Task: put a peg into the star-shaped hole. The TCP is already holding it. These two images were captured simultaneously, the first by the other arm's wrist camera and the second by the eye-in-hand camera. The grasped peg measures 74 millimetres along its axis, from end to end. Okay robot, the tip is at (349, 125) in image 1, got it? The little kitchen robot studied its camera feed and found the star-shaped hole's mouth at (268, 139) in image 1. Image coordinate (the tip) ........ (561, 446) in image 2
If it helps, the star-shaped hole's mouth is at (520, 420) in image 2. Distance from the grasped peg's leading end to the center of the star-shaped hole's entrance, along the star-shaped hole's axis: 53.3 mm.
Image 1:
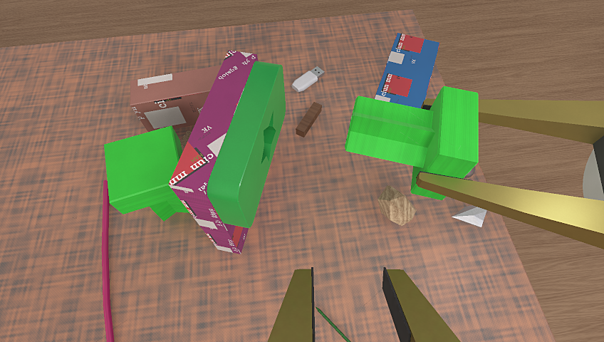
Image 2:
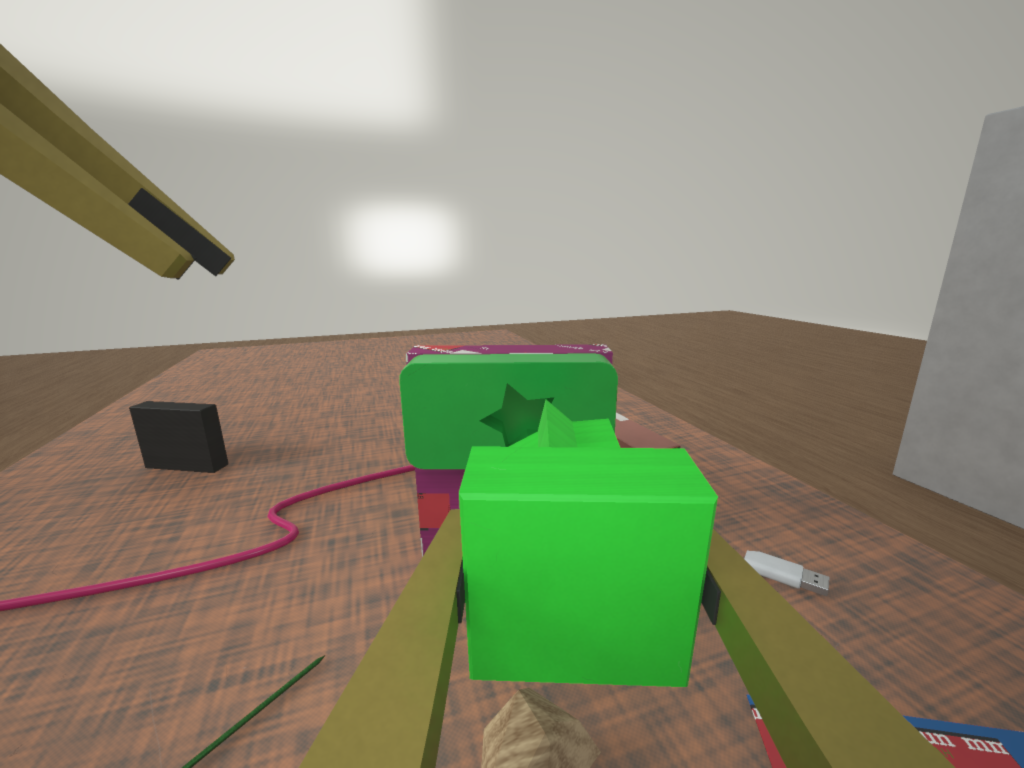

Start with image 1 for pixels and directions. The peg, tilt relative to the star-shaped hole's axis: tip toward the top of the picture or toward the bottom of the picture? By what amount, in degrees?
2.6° up

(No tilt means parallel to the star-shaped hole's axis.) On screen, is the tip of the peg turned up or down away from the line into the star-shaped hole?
up
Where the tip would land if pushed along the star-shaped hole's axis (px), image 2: (552, 400)
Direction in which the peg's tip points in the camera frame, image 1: [-0.97, -0.22, 0.09]
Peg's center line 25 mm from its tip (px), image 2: (566, 481)
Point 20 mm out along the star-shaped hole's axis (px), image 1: (296, 144)

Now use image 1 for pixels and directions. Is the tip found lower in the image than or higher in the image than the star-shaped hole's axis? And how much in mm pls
19 mm higher

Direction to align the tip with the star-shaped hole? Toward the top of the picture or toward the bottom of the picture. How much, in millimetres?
19 mm down
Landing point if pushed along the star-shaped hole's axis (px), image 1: (273, 112)
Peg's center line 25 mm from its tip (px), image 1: (386, 133)

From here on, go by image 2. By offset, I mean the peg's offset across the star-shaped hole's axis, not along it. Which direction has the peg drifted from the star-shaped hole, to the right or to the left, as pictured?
It has drifted to the right.

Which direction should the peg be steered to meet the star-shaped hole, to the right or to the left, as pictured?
It should be steered to the left.
